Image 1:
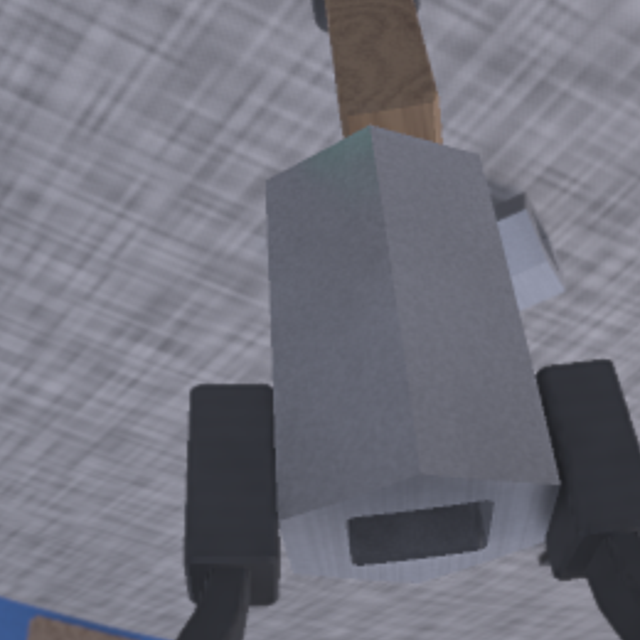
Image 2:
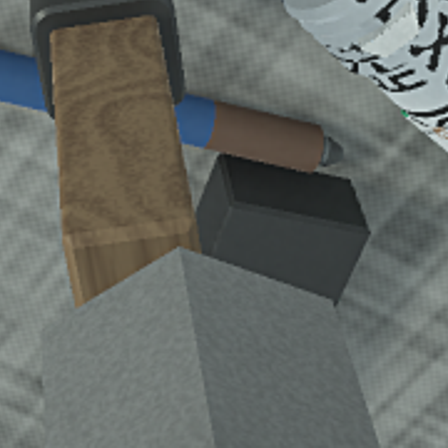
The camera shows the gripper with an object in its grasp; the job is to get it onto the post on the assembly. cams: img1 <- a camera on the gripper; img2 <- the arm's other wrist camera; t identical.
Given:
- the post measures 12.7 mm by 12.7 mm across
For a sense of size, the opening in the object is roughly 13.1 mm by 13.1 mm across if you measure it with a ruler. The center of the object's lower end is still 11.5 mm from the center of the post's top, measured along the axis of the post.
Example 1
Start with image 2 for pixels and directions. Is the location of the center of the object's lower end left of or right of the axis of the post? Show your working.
Leading end at [192, 377], post at [138, 284]
Gap along the axis ≈ 11.5 mm
Pushed straight on, it lands at [176, 282]
Its miss has a component of 38.2 px right
Scale that way ≈ 10.61 px/mm
Offset = 38.2 / 10.61 = 3.6 mm
Answer: Right
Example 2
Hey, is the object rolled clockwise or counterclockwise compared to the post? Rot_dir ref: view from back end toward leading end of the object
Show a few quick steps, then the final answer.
Across its leading end, its midline runs from [51, 391] to [334, 363]
Matched to the post, that would run from [51, 396] to [334, 358]
So it's rolled about 3° clockwise
Answer: Clockwise
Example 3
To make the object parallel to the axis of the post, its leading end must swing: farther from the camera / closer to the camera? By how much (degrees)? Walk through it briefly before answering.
If it were straight, the object would be seen about 47° from end-on
It's seen about 44° from end-on
Its back end leans 47 - 44 = 3° closer to the camera, so its leading end points farther from the camera
Answer: Closer, 3 degrees
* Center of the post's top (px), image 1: [393, 141]
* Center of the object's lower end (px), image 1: [375, 206]
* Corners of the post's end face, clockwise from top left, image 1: [347, 116], [432, 102], [438, 164], [356, 177]
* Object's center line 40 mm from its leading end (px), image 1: [417, 513]
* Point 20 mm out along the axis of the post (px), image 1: [415, 256]
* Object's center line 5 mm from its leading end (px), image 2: [199, 422]
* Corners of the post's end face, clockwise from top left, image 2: [72, 248], [188, 232], [201, 319], [90, 334]
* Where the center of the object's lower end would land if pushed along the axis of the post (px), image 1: [365, 143]
